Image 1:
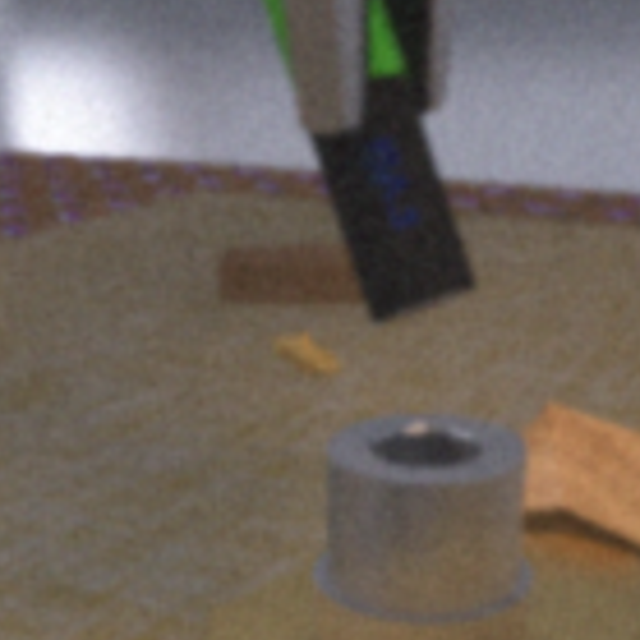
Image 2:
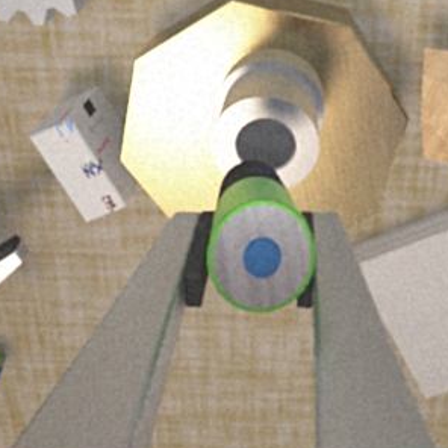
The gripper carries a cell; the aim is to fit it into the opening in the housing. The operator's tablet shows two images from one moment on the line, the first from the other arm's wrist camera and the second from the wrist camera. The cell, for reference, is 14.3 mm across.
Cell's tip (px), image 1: x=424, y=307
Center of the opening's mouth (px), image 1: x=426, y=446
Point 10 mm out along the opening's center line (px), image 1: x=428, y=376
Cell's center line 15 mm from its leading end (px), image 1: x=387, y=196
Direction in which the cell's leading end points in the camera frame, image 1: [0.33, 0.94, 0.09]
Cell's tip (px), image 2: x=251, y=192
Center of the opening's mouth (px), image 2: x=265, y=145
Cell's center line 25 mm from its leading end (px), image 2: x=255, y=216
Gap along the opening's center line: 19.8 mm
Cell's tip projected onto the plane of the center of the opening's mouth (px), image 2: x=258, y=145
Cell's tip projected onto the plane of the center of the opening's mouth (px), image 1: x=420, y=450
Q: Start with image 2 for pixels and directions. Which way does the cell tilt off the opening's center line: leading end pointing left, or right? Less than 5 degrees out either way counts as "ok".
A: ok
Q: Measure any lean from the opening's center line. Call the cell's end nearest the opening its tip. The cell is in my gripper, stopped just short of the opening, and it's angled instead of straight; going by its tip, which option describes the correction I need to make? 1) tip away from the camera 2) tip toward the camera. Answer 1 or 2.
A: 2
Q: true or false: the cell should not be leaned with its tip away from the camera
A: true
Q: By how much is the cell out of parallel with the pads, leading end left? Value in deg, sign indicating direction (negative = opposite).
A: +7
